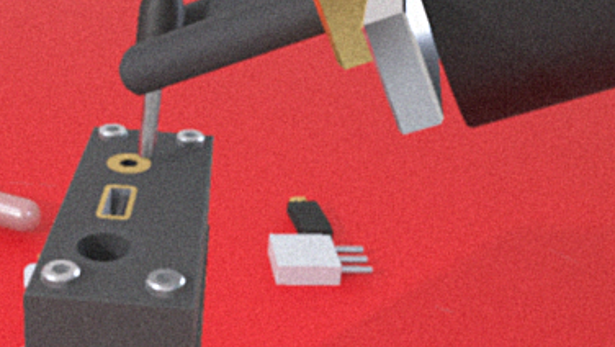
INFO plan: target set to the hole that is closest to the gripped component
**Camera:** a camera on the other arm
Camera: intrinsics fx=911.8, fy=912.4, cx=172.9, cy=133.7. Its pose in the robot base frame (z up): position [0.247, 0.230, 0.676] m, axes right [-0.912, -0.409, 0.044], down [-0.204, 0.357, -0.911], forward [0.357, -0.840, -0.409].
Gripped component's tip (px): (145, 157)
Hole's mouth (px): (128, 163)
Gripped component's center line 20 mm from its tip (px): (155, 70)
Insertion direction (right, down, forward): [-0.04, 0.91, 0.41]
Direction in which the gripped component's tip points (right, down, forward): [-0.11, 0.96, 0.25]
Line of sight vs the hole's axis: 63.9 degrees
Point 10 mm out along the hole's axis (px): (130, 122)
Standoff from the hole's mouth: 1.9 mm
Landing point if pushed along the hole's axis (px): (145, 165)
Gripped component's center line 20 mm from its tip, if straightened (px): (148, 73)
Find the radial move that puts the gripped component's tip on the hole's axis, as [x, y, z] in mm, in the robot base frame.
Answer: [3.8, 0.8, 0.0]
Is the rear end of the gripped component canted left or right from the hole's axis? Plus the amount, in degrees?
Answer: 4.1 degrees right
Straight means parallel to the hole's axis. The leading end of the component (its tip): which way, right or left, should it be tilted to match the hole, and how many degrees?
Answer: Right, 4.1°
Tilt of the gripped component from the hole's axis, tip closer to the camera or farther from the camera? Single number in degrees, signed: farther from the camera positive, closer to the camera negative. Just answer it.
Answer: -9.2
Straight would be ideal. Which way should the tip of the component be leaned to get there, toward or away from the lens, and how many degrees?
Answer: Away from the lens, 9.2°
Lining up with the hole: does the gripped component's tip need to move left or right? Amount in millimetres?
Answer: 3.8 mm left
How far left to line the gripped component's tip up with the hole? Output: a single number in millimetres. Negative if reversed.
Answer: 3.8
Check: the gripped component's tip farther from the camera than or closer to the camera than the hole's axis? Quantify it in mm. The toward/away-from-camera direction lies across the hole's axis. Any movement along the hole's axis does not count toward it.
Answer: 0.9 mm closer
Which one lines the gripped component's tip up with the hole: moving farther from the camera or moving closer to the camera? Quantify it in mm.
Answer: 0.9 mm farther
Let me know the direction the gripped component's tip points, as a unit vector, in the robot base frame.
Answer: [0.00, 0.17, -0.98]
